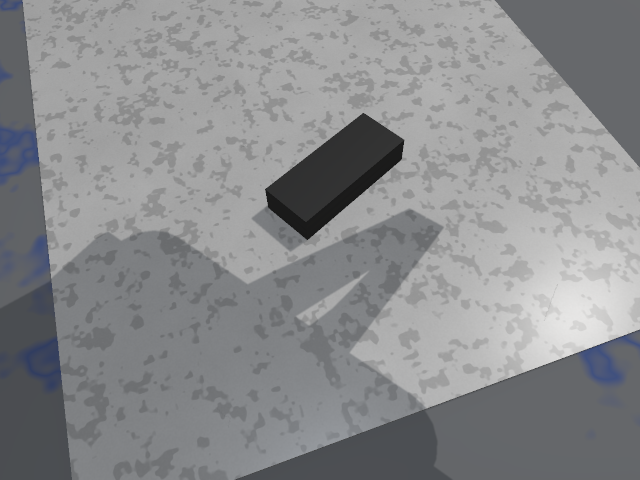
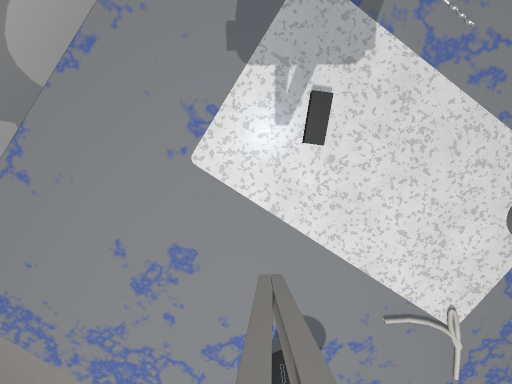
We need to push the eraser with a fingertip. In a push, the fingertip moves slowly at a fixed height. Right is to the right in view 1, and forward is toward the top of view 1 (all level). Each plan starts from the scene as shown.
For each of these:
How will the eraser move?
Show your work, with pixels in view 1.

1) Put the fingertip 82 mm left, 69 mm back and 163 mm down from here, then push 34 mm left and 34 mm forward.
Center of mass: (336, 173)
Path: (424, 213) to (334, 149)
Looking along the push, its line passes 8 mm right of the center of mass.
Pushing on the right turns it counterclockwise.
Answer: It slides, and turns counterclockwise by about 35° (seen from above).

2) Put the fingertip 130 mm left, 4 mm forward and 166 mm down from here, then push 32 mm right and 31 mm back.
Center of mass: (336, 173)
Path: (303, 92) to (375, 140)
Looking along the push, its line passes 26 mm left of the center of mass.
Pushing on the left turns it clockwise.
Answer: It slides, and turns clockwise by about 25° (seen from above).

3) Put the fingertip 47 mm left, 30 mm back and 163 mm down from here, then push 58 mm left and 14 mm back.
Center of mass: (336, 173)
Path: (497, 138) to (360, 167)
The line of the push goes through the center of mass.
The fingertip meets that side 58° from head-on, so it slides along it, and the force ends up right of the center of mass.
That turns it counterclockwise.
Answer: It slides, and turns counterclockwise by about 15° (seen from above).
